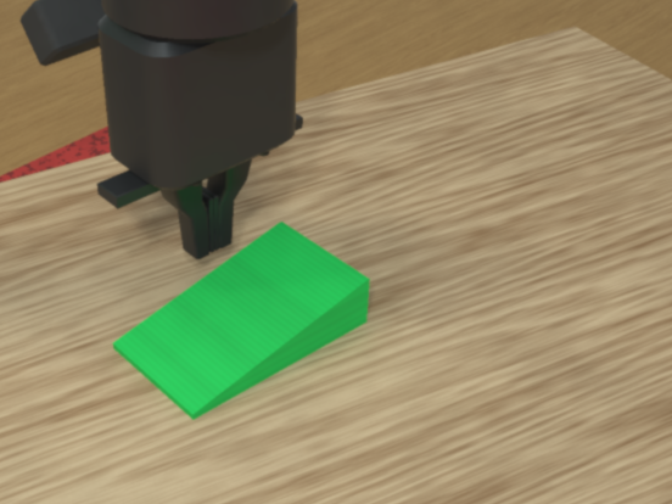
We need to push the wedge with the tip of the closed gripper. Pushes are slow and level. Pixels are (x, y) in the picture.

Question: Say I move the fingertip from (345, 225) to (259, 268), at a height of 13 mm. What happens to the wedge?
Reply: It slides, and turns counterclockwise by about 15° (seen from above).

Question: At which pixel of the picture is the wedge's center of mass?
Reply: (262, 309)

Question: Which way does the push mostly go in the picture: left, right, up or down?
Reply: left
